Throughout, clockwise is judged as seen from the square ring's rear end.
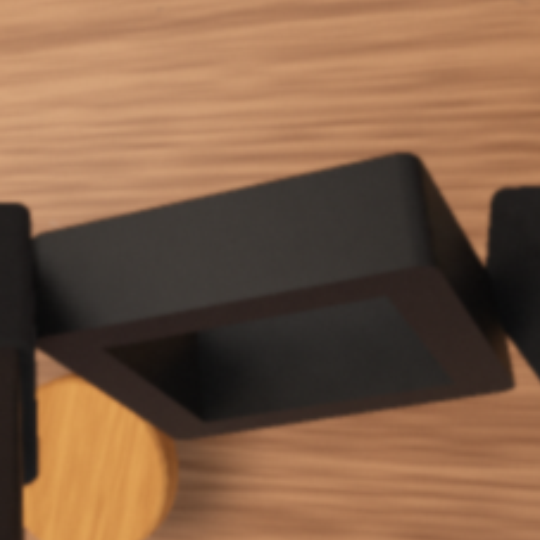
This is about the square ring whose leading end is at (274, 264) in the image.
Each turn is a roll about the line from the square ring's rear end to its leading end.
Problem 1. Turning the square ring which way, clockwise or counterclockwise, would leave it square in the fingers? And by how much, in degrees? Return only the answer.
clockwise, 26 deg
